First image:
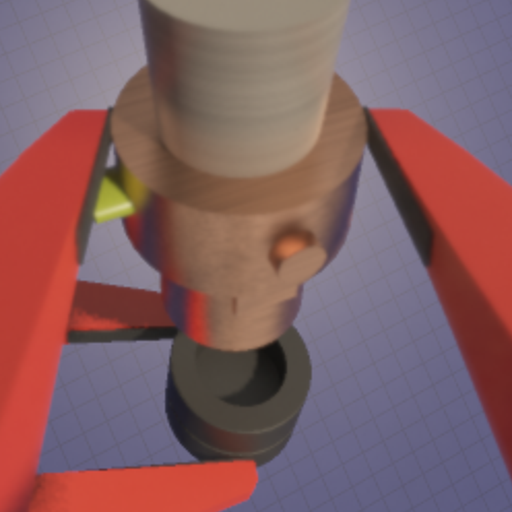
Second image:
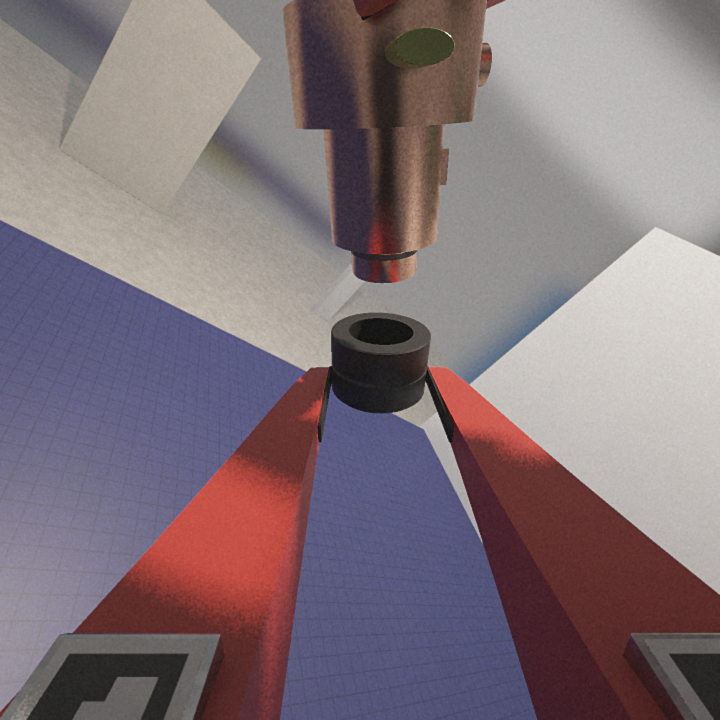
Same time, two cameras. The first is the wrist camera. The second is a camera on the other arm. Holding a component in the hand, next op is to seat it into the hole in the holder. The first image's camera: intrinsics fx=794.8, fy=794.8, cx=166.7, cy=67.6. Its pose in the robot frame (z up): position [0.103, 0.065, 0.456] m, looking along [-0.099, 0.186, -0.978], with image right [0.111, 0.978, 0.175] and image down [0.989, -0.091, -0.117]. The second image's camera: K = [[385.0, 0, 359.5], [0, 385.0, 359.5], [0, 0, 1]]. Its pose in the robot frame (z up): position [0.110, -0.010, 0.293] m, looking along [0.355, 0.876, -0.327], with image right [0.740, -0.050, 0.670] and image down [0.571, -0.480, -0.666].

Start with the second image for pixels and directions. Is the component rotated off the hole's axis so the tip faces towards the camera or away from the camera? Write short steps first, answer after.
If it were straight, the component would be seen about 74° from end-on
It's seen about 70° from end-on
Its back end leans 74 - 70 = 4° towards the camera, so its tip points away from the camera
So: Away

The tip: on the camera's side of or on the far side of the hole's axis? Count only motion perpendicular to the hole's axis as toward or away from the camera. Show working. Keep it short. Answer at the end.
The second image: tip at [384, 271], hole at [381, 330]
The first image: tip at [230, 313], hole at [240, 360]
Let g be the gap along the axis, d the offset away from the second image's camera, and s the offset to the right in the second image
s ≈ -0.1 mm
In the second image it looks 18.3 mm out along the axis: 0.91 g + 0.41 d = 18.3
In the first image it looks -4.9 mm across the axis (right is positive): 0.93 d + 0.37 s = -4.9
Solving: g = 22.5 mm, d = -5.2 mm
So: Camera's side
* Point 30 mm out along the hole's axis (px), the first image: [257, 295]
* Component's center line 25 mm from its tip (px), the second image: [383, 184]
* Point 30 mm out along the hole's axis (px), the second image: [386, 242]
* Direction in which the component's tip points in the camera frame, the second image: [0.04, 0.84, 0.55]
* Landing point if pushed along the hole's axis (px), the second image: [380, 336]
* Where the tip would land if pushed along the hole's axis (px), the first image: [219, 361]

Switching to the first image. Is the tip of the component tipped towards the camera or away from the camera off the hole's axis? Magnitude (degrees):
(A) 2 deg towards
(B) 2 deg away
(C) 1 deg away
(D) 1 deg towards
A
